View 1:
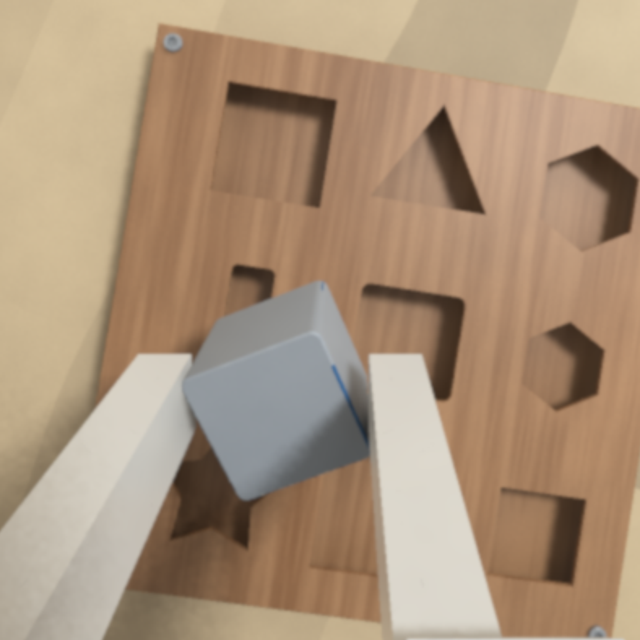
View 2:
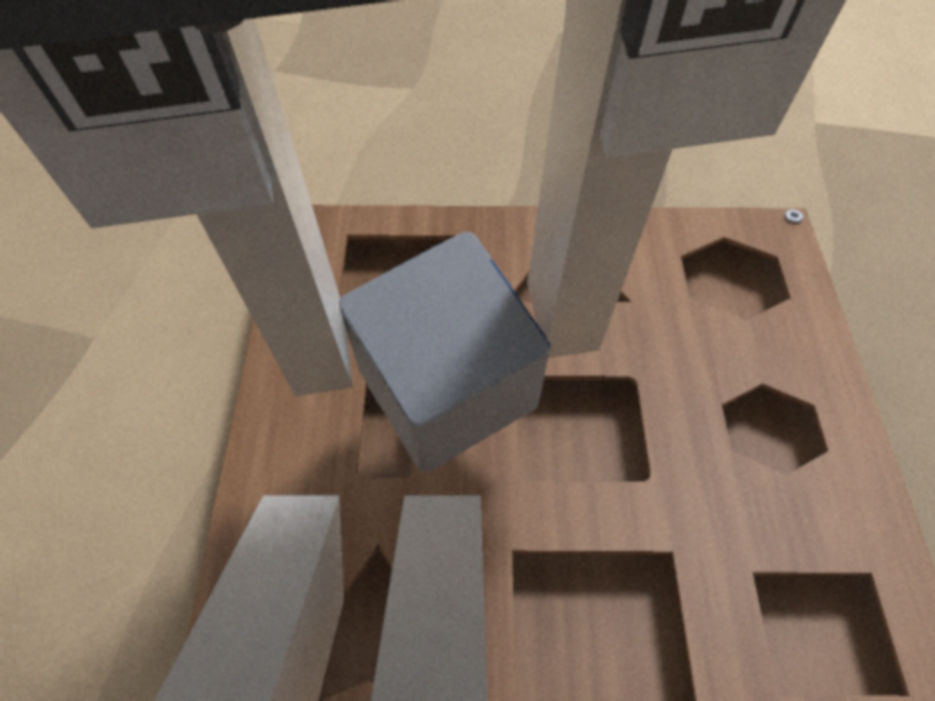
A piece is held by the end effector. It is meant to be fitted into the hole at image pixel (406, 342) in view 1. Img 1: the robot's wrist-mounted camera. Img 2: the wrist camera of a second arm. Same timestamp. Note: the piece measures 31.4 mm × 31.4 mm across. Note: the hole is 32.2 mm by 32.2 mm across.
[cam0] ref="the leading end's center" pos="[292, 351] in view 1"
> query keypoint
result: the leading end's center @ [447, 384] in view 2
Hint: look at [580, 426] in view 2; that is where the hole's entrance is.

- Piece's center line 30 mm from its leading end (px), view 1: [279, 411]
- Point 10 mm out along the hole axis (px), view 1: [412, 347]
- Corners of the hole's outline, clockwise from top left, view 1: [362, 281], [466, 298], [450, 403], [346, 387]
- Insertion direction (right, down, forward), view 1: [-0.05, 0.01, 1.00]
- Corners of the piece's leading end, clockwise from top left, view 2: [357, 364], [469, 302], [538, 405], [423, 473]
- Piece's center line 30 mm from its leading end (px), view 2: [443, 331]
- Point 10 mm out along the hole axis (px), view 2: [585, 403]
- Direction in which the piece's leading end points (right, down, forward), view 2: [0.00, 0.39, 0.92]
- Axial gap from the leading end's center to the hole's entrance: 2.30 cm
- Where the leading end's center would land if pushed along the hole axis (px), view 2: [448, 439]
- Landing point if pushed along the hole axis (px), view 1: [295, 339]
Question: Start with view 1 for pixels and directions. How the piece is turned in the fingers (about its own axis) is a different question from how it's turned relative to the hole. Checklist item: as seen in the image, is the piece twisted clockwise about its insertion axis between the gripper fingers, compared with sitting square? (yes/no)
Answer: No
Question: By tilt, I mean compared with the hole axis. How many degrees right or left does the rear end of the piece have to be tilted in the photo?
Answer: 3° right.
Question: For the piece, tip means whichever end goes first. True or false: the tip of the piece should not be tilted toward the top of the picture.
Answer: True
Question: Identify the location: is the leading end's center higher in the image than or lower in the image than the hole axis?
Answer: Higher
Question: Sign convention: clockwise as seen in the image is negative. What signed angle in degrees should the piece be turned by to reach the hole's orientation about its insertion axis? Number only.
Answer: -32
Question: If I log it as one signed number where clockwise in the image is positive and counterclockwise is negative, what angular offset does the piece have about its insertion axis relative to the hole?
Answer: -32°
